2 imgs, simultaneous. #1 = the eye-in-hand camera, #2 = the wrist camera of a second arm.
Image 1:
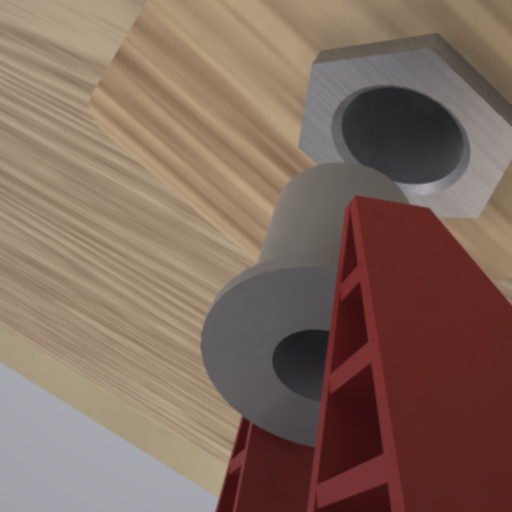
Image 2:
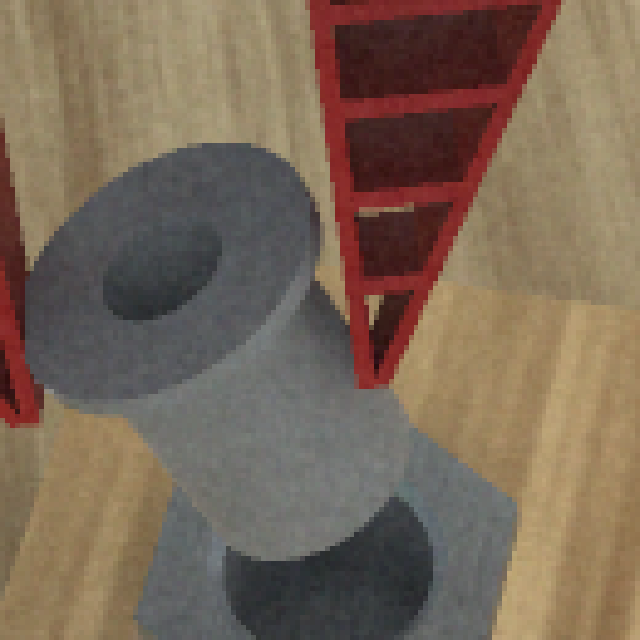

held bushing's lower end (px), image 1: (342, 222)
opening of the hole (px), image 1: (397, 143)
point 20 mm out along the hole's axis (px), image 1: (357, 227)
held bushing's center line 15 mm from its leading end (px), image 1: (333, 288)
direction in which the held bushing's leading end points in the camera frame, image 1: [0.22, -0.50, 0.84]
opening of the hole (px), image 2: (327, 560)
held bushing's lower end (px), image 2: (308, 467)
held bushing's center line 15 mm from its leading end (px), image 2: (233, 366)
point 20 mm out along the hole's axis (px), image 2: (307, 449)
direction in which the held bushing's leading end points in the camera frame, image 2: [0.40, 0.53, 0.75]
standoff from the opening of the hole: 20.6 mm
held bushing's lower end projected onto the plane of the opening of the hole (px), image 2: (328, 580)
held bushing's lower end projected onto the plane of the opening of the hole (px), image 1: (385, 136)
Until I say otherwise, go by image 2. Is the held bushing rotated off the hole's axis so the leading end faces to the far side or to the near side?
near side
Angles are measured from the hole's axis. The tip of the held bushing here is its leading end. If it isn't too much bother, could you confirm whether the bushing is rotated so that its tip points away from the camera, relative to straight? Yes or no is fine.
No
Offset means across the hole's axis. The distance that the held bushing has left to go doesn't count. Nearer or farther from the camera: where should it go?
farther
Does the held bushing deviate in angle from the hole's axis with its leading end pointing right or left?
right
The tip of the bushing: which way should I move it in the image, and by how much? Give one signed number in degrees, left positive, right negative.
19°
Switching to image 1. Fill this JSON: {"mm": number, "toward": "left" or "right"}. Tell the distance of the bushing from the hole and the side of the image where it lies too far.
{"mm": 2.3, "toward": "left"}
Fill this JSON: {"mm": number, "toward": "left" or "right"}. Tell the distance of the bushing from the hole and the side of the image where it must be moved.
{"mm": 2.3, "toward": "right"}
